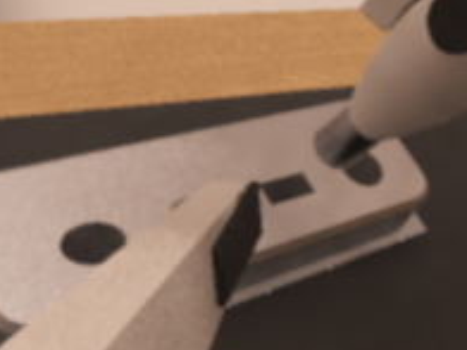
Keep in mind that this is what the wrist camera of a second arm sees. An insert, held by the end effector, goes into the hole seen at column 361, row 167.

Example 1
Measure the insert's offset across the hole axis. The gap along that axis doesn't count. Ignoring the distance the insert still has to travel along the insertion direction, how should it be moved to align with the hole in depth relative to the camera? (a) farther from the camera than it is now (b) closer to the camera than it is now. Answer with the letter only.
a
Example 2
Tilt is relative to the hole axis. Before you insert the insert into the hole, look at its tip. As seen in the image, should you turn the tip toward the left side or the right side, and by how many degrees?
The right side, 11 degrees
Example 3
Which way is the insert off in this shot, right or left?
It's off to the left.
